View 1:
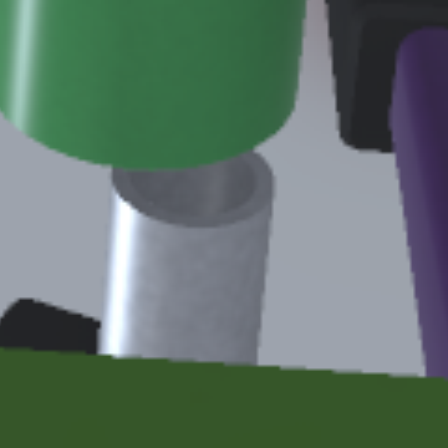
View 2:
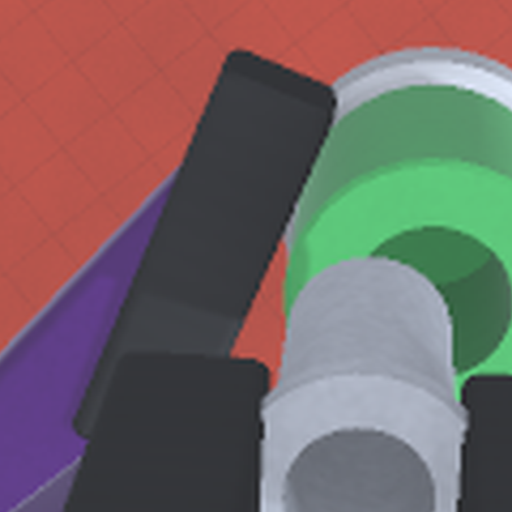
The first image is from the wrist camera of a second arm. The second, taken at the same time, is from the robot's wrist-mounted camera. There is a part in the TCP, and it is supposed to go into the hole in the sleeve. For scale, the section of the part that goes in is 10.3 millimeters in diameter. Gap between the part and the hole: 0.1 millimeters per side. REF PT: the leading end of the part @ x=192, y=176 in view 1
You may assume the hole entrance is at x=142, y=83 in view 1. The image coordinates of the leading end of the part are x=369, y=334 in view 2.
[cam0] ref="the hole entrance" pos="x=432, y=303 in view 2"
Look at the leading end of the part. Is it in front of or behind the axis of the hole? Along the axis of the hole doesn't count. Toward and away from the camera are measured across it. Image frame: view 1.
in front

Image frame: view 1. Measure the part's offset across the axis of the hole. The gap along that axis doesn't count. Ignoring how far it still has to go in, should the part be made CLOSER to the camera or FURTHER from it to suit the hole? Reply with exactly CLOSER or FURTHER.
FURTHER
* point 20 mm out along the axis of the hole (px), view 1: x=121, y=351
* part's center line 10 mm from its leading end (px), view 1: x=181, y=311
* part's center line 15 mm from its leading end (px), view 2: x=363, y=436
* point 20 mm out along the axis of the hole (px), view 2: x=433, y=433
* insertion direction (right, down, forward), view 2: [0.01, -0.26, 0.97]
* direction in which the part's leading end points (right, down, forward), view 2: [0.00, -0.26, 0.97]
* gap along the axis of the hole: 5.4 mm
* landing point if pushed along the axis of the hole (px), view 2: x=371, y=303
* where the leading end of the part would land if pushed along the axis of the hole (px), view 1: x=199, y=101

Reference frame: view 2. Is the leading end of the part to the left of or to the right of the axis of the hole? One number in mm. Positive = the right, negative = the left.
-4.0

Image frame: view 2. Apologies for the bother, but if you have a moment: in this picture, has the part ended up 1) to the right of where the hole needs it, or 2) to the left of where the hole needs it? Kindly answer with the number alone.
2

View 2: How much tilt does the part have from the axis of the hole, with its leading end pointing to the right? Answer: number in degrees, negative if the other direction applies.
0
